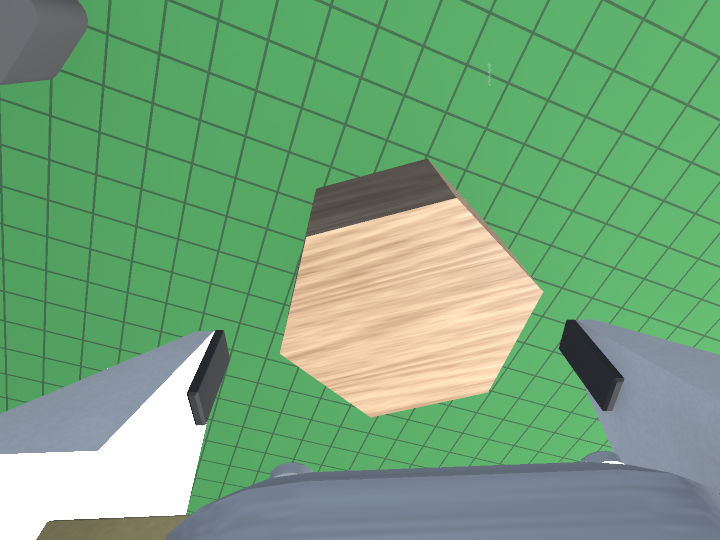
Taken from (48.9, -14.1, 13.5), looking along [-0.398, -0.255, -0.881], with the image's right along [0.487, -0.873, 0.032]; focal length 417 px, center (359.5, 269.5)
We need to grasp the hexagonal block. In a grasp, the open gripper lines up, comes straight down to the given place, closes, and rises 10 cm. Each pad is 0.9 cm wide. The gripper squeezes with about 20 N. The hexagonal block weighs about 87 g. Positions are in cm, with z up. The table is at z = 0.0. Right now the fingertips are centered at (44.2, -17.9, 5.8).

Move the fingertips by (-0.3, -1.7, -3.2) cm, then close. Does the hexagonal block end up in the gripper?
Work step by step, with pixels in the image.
Open fingertips: (302, 305) and (549, 298)
Their height above the table: 2.6 cm
Way in: a finger hits the hexagonal block at (293, 343).
Answer: No.

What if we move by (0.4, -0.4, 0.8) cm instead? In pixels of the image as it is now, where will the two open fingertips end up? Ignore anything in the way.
(243, 360) and (604, 348)

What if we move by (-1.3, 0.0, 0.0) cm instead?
(208, 382) and (524, 372)
